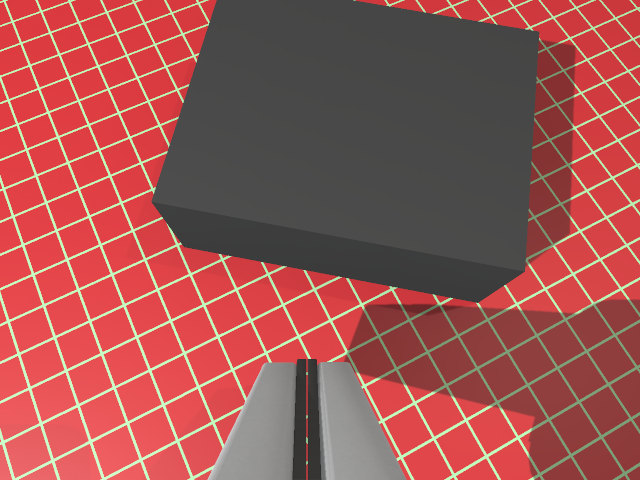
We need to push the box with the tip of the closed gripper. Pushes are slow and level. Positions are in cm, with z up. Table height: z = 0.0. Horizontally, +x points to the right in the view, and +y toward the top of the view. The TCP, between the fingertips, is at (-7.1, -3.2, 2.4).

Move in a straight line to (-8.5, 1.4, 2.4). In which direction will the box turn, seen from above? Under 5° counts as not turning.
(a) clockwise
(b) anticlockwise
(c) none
a

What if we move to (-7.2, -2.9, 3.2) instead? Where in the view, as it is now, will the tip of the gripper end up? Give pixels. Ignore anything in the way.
(303, 365)

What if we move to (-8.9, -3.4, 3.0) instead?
(215, 396)
